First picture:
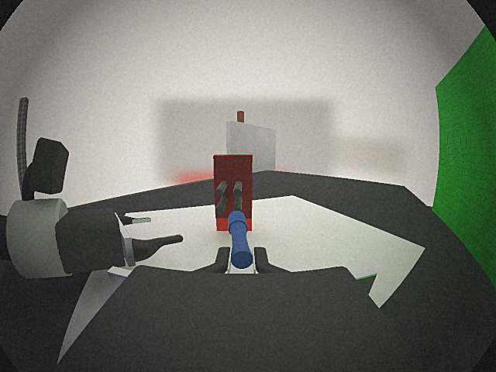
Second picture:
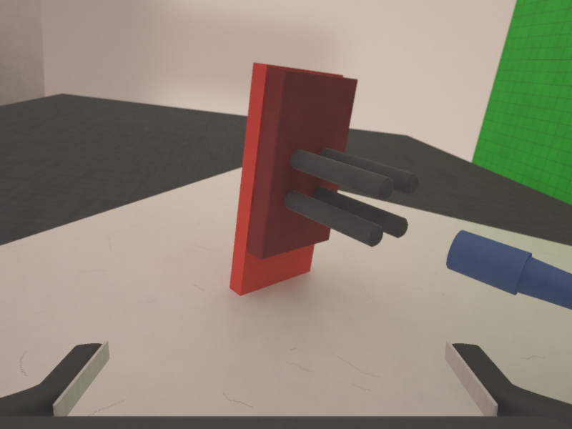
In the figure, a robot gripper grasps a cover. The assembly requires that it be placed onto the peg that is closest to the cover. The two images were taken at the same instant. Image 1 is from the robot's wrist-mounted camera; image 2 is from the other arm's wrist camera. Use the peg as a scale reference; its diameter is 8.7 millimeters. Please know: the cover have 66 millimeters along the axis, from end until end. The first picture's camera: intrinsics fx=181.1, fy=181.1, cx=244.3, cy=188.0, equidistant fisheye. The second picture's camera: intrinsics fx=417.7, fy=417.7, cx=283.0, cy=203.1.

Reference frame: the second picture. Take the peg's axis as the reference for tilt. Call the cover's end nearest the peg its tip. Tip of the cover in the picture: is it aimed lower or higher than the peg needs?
lower
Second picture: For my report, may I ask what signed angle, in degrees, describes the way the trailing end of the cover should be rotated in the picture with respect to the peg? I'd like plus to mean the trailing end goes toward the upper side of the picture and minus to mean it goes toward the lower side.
-2°
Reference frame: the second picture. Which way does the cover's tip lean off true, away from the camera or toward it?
Toward
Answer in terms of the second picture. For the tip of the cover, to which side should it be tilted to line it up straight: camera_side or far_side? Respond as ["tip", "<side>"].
["tip", "far_side"]
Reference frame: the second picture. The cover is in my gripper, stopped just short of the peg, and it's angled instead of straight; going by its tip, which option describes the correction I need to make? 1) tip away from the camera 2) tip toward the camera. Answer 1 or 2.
1
